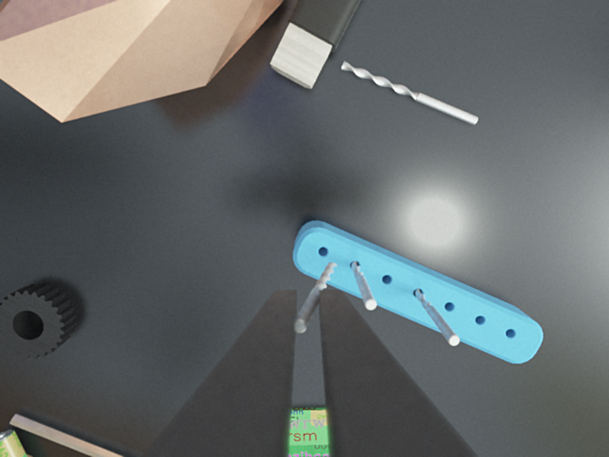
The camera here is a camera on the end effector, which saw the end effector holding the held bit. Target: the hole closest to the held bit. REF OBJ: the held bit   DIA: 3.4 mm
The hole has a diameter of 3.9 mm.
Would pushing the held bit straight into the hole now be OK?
Not yet. Tilt the held bit's tail end 10.8 degrees to the right, pivoting on its leading end. Move the held bit 3.0 mm to the left and 1.4 mm toward the top of the picture. Then push it straight in.
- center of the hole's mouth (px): (322, 251)
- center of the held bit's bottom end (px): (332, 264)
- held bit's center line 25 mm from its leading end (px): (321, 284)
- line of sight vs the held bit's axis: 16.3 degrees
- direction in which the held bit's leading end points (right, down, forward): [0.19, -0.17, 0.97]
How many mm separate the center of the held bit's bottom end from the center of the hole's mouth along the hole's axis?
Unclear from nearly end-on: about 3 to 21 mm. A look from the side would help.
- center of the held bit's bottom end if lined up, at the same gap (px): (324, 260)
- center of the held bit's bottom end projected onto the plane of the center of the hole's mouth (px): (330, 255)
